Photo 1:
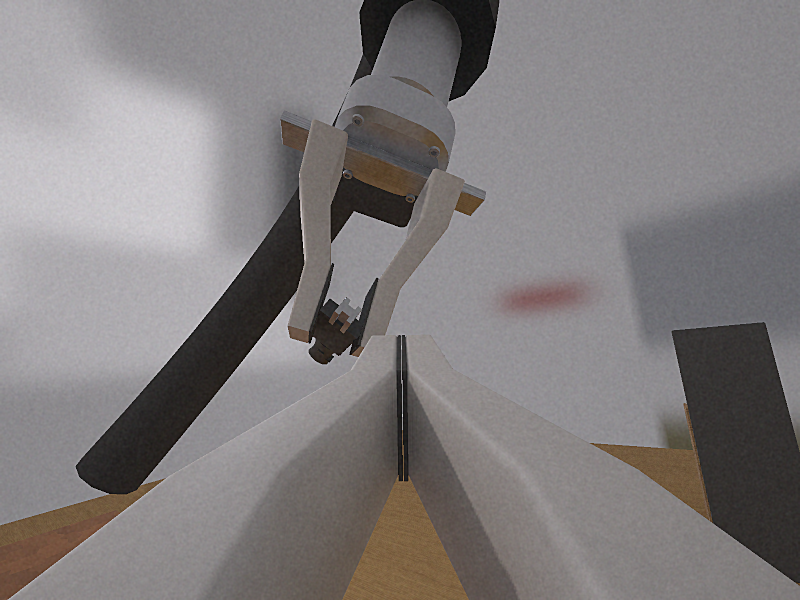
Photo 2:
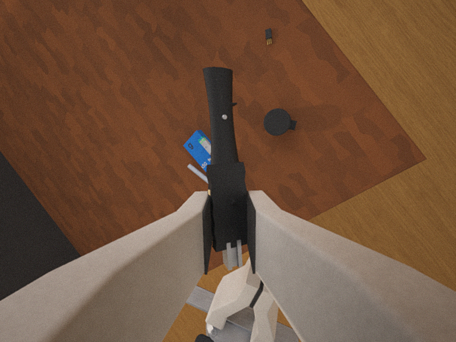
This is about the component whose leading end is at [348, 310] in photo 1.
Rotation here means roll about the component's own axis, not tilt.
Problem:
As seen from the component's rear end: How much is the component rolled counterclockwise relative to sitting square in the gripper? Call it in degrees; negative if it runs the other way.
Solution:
21.3
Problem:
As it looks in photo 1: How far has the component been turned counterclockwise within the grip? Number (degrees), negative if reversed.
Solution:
-21.3
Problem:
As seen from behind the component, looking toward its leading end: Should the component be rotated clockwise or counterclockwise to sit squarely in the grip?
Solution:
Clockwise
